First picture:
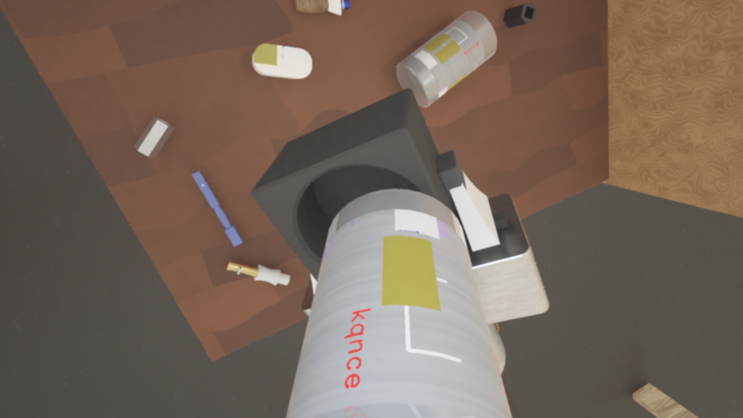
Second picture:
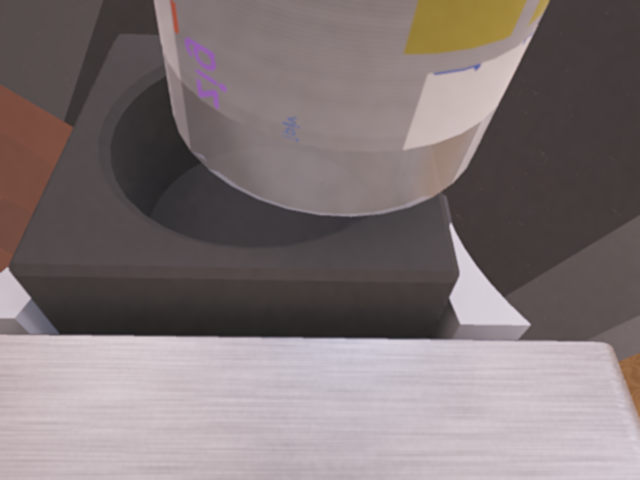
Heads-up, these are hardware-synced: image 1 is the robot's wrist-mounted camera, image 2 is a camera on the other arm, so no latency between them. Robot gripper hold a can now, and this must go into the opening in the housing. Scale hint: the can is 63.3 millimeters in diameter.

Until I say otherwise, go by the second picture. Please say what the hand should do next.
Tilt the can's back end 3.7° left, pivoting on its leading end. Shift the can 15.2 mm left and 7.0 mm away from the camera. Then slide it straight in.
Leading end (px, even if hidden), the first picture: (394, 244)
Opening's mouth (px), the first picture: (363, 228)
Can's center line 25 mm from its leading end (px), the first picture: (395, 283)
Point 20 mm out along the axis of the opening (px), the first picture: (357, 255)
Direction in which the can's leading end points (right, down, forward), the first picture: [0.04, -0.57, 0.82]
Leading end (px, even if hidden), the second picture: (327, 106)
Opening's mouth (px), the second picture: (259, 126)
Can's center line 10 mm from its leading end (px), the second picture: (334, 64)
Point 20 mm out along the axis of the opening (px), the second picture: (254, 48)
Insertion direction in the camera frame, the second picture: [-0.04, 0.62, 0.78]
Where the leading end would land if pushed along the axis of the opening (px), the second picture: (325, 146)
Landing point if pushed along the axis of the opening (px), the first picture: (396, 229)
